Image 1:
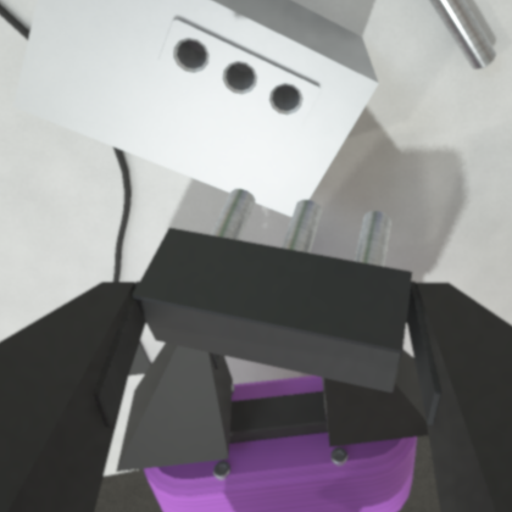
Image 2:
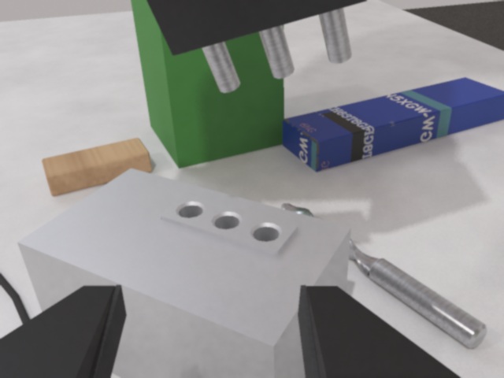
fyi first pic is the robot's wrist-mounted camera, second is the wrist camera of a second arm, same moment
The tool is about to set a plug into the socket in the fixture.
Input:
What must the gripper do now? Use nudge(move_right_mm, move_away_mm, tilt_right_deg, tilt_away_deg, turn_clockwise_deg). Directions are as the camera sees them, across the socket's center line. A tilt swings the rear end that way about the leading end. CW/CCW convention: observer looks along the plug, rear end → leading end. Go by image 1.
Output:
nudge(-16.4, -5.3, 12, -17, 26)
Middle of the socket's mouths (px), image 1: [239, 78]
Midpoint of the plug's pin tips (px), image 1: [308, 208]
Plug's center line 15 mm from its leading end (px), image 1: [285, 281]
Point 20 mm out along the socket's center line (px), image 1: [230, 113]
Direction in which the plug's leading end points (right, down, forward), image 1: [0.22, -0.71, 0.67]
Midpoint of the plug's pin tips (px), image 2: [283, 71]
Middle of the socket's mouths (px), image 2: [226, 220]
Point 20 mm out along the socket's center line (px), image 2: [221, 154]
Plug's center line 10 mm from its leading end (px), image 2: [270, 29]
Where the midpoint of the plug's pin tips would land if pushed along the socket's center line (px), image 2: [284, 236]
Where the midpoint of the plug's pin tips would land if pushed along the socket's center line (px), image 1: [305, 107]
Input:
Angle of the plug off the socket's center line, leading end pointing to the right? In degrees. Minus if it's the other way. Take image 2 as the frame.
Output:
15.4
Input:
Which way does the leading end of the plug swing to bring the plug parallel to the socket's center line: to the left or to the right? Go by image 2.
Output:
Left
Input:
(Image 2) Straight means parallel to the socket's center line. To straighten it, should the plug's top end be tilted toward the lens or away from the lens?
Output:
Away from the lens, 13.9 degrees.
